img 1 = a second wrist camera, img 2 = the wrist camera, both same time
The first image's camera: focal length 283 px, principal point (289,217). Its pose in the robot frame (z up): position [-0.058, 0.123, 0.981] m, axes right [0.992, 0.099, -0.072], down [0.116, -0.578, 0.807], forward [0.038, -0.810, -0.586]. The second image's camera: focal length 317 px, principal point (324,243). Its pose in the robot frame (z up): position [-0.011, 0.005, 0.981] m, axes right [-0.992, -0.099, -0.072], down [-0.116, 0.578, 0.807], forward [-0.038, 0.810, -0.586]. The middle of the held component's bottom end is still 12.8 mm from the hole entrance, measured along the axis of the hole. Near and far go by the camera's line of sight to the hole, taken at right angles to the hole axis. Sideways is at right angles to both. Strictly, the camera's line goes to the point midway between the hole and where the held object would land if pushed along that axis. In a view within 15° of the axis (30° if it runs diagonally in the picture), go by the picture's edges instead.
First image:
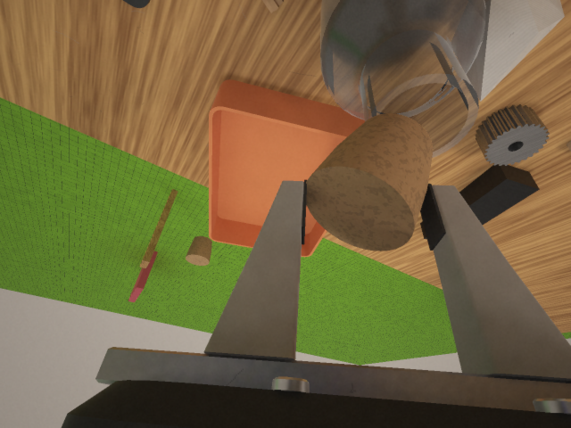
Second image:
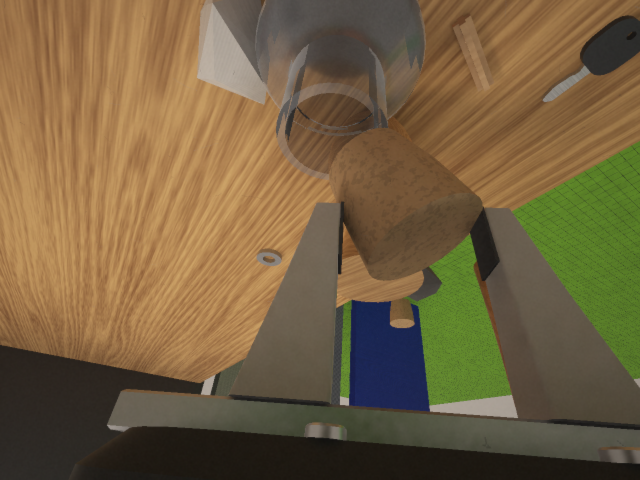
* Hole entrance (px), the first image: (419,124)
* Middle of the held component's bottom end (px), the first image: (391,148)
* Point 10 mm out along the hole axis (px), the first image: (425,143)
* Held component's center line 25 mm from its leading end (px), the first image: (361,201)
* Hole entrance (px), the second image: (331,138)
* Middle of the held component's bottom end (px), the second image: (367,166)
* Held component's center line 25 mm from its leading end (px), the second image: (413,227)
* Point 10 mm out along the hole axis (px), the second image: (329,158)
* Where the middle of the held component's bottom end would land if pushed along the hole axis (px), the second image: (367,138)
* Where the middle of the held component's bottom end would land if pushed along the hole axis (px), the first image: (386,124)
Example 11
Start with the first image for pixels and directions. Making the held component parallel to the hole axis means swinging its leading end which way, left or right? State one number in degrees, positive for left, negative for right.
23
